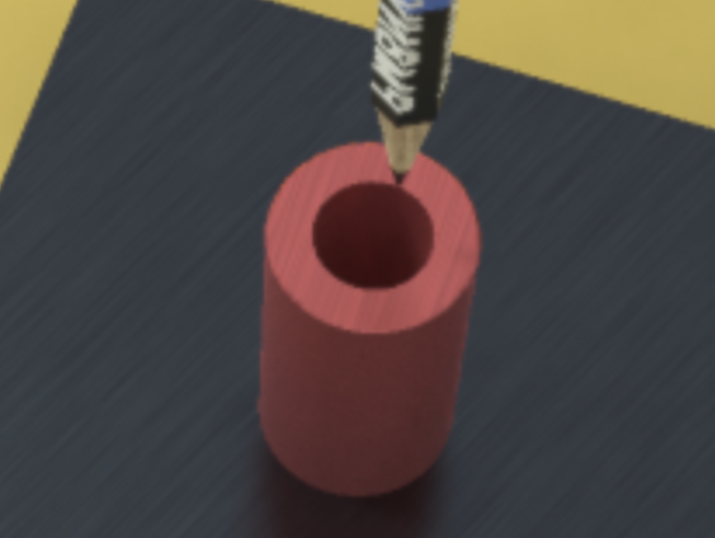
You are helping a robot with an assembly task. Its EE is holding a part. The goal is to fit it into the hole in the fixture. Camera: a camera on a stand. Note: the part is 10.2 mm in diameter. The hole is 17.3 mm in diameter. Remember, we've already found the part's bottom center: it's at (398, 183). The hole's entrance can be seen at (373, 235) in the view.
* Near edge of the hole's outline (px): (367, 289)
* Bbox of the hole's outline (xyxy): [311, 181, 434, 290]
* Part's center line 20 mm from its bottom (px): (406, 109)
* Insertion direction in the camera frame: [0.00, 0.41, 0.91]
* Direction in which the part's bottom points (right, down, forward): [0.00, 0.41, 0.91]
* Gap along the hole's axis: 14.5 mm
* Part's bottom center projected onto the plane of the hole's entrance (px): (393, 233)

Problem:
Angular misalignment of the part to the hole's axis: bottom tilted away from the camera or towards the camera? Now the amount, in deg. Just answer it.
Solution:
0.0 deg

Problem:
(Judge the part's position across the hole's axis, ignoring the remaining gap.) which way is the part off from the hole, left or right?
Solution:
right
